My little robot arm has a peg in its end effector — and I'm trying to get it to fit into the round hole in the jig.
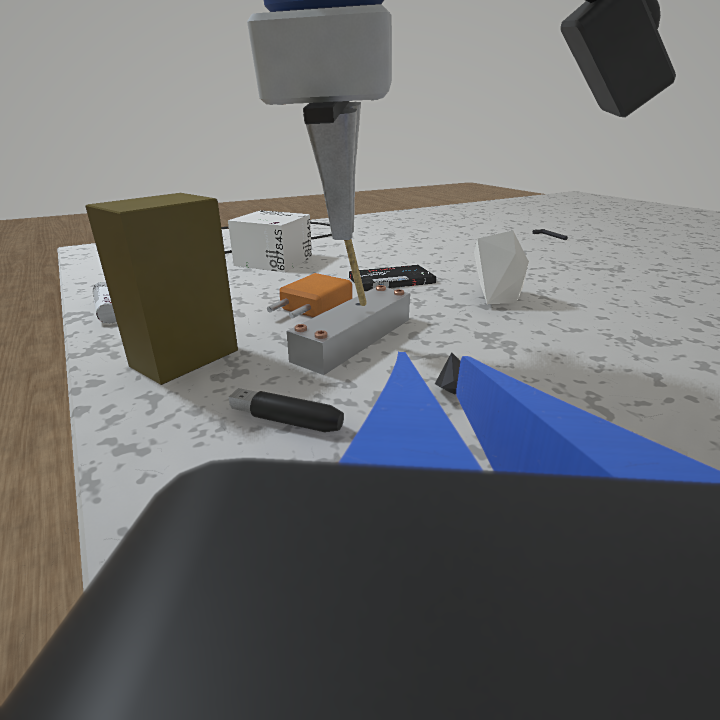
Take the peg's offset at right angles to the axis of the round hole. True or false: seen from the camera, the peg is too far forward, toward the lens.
True
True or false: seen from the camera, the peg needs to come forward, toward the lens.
False
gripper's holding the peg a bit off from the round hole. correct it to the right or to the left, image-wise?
to the left
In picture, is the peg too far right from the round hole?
Yes
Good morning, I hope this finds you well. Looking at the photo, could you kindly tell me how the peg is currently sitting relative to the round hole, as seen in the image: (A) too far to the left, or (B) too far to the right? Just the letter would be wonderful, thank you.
B
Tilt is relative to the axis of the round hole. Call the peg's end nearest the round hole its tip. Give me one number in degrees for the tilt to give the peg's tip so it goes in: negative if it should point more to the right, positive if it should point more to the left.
+13°
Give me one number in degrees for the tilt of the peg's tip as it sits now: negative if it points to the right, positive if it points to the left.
-13°
